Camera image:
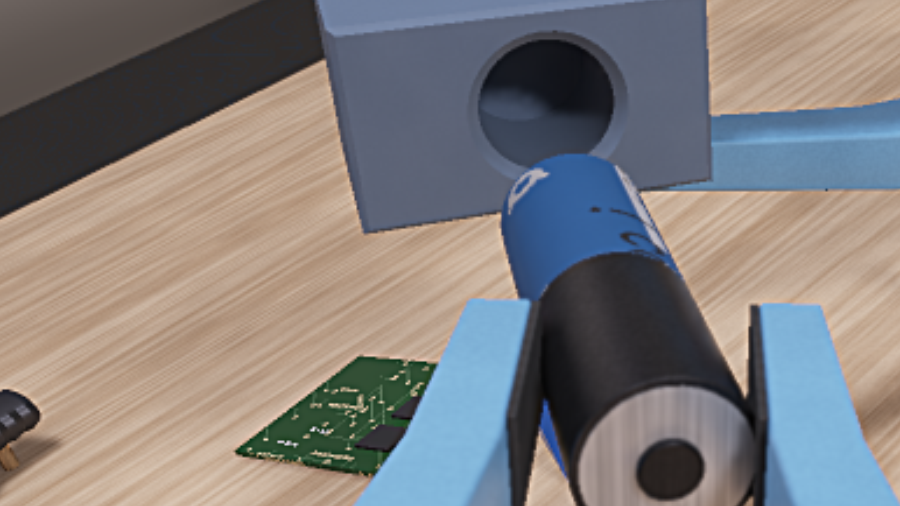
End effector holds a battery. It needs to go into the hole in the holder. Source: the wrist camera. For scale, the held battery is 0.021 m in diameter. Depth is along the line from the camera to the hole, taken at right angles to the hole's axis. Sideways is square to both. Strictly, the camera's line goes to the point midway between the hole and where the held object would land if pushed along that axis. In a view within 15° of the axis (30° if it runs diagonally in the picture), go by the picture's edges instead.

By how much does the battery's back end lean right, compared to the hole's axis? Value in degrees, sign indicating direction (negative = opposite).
-2
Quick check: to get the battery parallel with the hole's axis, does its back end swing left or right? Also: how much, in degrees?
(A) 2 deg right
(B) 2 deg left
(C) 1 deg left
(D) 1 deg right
A
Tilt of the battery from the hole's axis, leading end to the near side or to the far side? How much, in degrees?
5 deg to the far side
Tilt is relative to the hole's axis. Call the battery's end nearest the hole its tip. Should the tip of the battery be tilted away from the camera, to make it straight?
No
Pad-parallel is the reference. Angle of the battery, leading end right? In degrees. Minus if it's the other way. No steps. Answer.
-12
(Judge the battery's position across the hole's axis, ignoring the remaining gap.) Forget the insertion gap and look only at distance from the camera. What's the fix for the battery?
Move it toward the camera.
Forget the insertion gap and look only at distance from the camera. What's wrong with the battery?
Too far from the camera.
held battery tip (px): (572, 221)
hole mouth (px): (549, 110)
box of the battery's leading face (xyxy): [500, 152, 643, 286]
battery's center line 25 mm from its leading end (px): (600, 291)
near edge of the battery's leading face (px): (539, 161)
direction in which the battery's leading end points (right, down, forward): [-0.27, -0.46, 0.84]
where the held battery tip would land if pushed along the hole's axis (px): (537, 153)
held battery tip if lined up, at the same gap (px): (587, 175)
